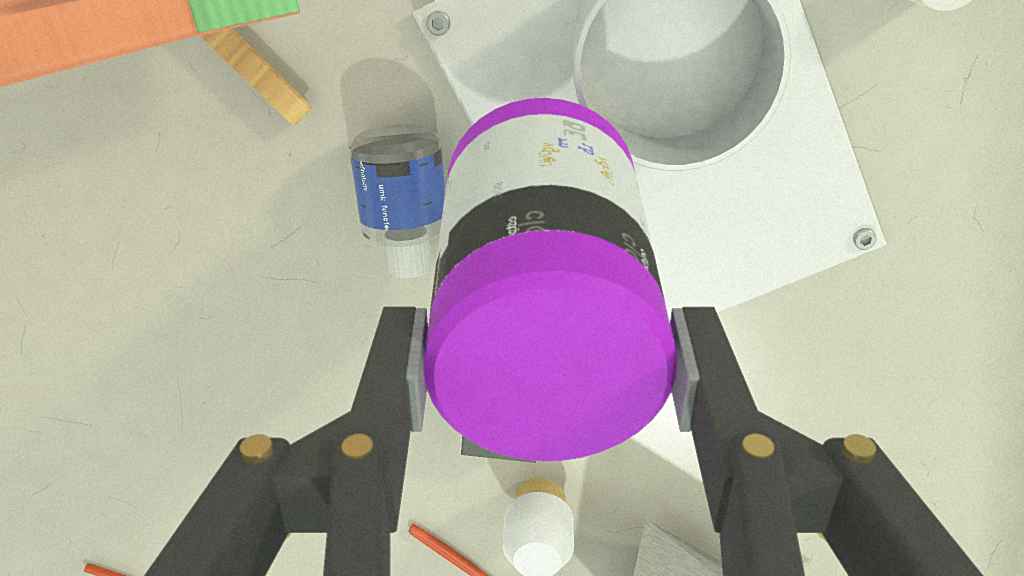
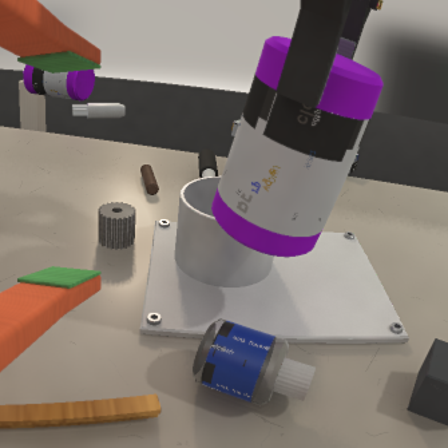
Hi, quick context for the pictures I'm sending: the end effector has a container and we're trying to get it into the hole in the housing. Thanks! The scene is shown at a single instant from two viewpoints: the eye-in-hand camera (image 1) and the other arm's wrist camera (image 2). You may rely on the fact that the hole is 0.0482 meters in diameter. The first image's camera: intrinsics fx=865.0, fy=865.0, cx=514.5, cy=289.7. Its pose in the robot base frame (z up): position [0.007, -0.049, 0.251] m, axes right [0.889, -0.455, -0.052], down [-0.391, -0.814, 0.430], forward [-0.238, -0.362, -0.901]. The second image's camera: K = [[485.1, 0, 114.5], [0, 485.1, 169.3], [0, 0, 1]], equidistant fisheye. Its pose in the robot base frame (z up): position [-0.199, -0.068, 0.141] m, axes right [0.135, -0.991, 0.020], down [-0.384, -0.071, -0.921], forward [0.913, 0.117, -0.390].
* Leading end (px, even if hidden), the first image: (540,181)
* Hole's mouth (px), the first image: (681,67)
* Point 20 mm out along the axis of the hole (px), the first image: (692,86)
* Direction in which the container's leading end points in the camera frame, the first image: [0.00, -0.60, 0.80]
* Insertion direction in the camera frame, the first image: [0.05, -0.43, 0.90]
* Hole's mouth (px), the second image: (232,197)
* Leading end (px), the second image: (262,225)
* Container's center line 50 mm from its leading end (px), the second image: (307,112)
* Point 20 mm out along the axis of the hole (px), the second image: (237,158)
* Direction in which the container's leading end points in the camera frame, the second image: [-0.21, 0.87, 0.44]
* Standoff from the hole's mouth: 7.7 mm
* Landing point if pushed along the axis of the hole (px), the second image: (260,242)
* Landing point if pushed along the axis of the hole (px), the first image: (541,171)
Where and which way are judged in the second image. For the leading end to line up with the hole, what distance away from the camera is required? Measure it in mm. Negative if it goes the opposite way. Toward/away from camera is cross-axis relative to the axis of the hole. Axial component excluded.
39.3
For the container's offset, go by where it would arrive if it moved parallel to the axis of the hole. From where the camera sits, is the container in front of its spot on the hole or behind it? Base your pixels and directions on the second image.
in front
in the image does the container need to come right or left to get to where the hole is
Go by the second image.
left
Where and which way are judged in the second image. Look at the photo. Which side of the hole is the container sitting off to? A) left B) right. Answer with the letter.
B
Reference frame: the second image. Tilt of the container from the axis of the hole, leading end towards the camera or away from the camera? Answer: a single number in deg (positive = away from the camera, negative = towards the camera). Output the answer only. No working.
0
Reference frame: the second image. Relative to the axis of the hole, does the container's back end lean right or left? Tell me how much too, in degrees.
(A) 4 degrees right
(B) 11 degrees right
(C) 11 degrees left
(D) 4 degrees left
B
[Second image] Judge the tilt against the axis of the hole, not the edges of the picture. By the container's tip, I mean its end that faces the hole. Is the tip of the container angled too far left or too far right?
Too far left
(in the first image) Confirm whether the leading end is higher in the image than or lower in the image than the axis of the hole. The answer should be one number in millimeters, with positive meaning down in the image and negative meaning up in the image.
26.3
